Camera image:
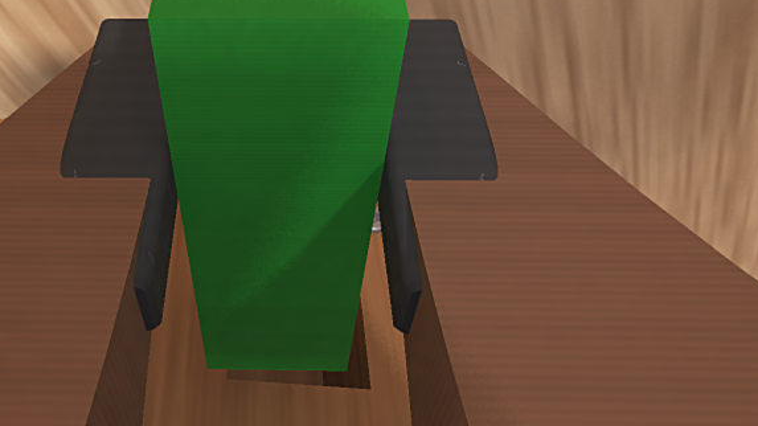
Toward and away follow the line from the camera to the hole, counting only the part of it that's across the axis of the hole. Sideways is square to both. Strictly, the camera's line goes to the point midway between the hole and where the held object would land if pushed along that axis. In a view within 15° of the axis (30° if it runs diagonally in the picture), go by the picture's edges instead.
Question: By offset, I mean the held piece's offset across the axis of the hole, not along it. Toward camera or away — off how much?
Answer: 3 mm toward the camera.
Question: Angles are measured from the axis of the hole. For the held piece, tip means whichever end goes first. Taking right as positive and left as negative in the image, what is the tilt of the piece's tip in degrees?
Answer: 10°
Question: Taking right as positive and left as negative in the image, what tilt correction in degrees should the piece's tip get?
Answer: -10°
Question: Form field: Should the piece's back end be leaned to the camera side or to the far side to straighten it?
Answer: The back end should be leaned 4° to the far side.
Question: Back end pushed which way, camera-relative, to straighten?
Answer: Away from the camera.
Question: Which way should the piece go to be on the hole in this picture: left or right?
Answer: right
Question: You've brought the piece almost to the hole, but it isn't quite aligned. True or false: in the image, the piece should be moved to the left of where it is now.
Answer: False
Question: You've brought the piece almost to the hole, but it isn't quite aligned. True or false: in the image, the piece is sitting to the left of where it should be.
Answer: True
